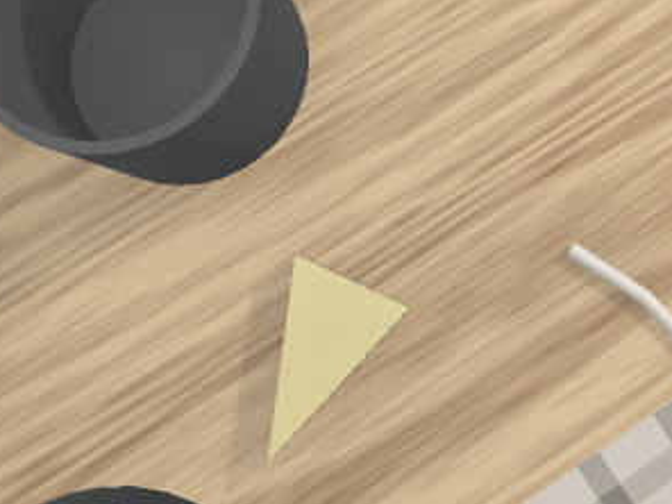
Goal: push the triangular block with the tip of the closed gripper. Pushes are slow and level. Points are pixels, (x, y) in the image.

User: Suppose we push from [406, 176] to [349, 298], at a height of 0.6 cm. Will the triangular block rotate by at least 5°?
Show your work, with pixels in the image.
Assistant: In the image, it goes mostly down.
The center of mass is at [327, 339].
The push's line passes through the center of mass.
Pushing down, through the center of mass, slides it with almost no turn.
Answer: No.
